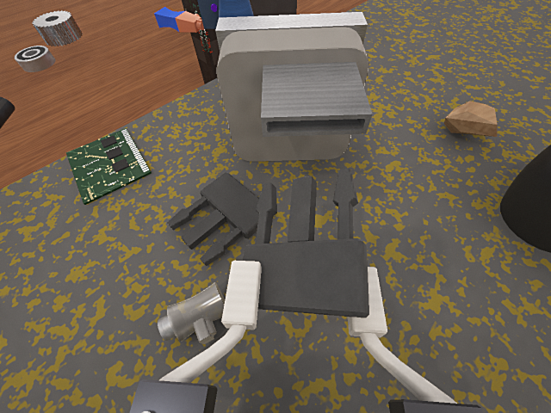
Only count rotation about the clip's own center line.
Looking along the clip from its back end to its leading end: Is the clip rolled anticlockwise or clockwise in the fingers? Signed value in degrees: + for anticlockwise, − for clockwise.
+26
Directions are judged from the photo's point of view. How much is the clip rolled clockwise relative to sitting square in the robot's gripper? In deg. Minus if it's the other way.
-26
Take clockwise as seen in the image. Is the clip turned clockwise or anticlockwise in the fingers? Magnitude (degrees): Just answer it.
Anticlockwise, 26°
